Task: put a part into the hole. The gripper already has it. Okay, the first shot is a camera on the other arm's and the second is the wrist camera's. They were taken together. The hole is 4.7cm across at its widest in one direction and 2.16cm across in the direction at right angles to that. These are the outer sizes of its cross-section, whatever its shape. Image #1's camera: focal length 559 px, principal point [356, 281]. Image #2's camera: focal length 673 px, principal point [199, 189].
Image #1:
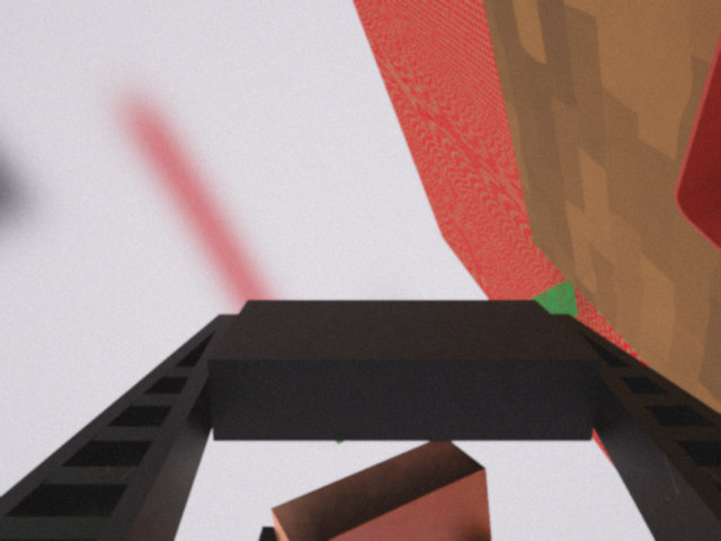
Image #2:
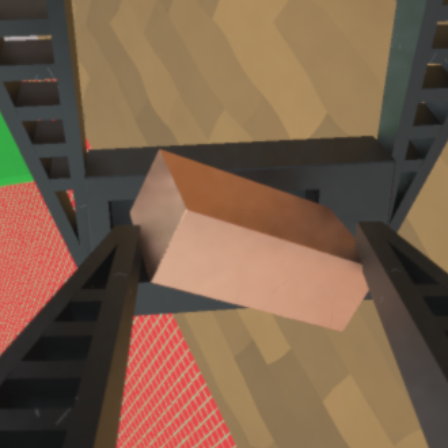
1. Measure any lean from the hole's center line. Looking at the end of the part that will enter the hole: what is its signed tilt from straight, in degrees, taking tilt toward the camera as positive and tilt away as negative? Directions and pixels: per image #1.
2°
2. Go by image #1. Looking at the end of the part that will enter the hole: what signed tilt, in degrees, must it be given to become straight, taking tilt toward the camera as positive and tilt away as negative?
-2°
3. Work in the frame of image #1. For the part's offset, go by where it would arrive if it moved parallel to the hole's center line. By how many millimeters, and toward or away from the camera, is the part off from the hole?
12.9 mm toward the camera.
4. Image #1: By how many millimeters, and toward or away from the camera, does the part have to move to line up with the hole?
12.9 mm away from the camera.
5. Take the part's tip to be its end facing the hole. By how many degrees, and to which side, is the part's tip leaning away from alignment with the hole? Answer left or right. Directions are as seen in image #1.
8 degrees, left
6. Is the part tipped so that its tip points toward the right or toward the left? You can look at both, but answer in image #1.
Its tip points toward the left.
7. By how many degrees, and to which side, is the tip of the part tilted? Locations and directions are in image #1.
8° to the left
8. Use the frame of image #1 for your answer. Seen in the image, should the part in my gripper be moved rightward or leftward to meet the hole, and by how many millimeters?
Leftward, 2.7 mm
